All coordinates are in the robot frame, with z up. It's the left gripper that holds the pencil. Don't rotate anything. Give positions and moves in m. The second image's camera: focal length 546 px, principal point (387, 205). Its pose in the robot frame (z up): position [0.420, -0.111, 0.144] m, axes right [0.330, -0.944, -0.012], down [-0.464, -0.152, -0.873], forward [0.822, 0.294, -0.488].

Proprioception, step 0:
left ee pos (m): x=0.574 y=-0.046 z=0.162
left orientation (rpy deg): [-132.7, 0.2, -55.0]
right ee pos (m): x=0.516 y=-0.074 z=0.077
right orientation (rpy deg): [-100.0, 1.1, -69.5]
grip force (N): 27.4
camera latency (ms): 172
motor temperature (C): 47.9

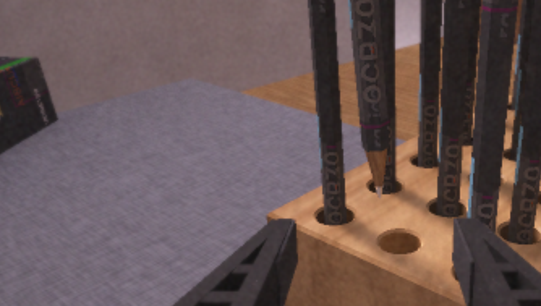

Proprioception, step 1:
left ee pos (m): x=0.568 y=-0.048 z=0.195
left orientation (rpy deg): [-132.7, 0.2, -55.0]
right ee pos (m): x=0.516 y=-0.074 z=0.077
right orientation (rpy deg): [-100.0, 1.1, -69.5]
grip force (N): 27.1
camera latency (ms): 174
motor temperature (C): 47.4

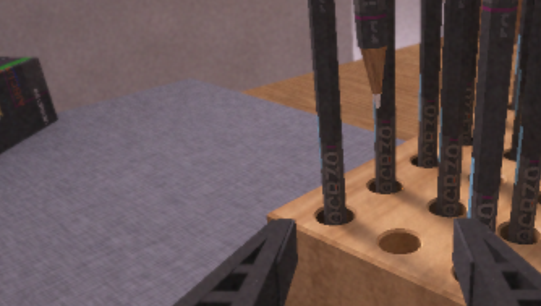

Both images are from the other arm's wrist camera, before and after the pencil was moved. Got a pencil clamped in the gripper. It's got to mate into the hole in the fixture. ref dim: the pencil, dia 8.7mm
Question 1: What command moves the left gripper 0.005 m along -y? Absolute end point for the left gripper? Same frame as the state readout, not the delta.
x=0.568 y=-0.053 z=0.195
